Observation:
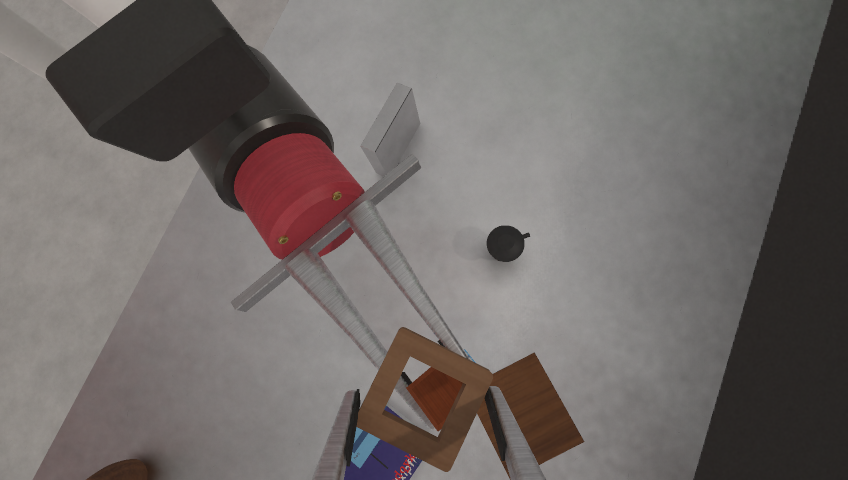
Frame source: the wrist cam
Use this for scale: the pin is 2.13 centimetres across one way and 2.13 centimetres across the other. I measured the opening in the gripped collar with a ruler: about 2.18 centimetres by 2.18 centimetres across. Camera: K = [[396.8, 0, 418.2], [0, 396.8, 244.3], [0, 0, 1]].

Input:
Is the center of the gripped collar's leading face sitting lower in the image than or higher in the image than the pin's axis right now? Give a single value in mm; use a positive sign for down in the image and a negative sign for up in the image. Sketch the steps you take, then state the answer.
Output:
Leading end at (423, 394), pin at (440, 393)
Gap along the axis ≈ 21.8 mm
Pushed straight on, it lands at (431, 388)
Its miss has a component of 4.3 px up in the image
Scale that way ≈ 2.59 px/mm
Offset = 4.3 / 2.59 = 1.7 mm
So: -1.7

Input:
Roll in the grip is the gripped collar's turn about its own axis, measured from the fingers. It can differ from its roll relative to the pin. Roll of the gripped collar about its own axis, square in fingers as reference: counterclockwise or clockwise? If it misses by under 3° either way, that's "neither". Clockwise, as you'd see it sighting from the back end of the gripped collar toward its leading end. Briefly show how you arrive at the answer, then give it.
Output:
Across its leading end, its midline runs from (377, 371) to (469, 418)
Square in the fingers, that would run from (372, 396) to (474, 393)
So it's rolled about 28° clockwise
So: Clockwise

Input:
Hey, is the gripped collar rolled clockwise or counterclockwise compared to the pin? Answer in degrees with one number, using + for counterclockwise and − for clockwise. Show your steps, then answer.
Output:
Across its leading end, its midline runs from (377, 371) to (469, 418)
Matched to the pin, that would run from (391, 354) to (456, 435)
So it's rolled about 24° counterclockwise
So: 24
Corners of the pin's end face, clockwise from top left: (411, 389), (443, 362), (471, 397), (438, 425)
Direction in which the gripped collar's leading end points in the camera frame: [-0.02, 0.09, 1.00]
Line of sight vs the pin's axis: 9°
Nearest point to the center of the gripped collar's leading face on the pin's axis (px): (434, 399)
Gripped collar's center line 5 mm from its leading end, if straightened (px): (421, 396)
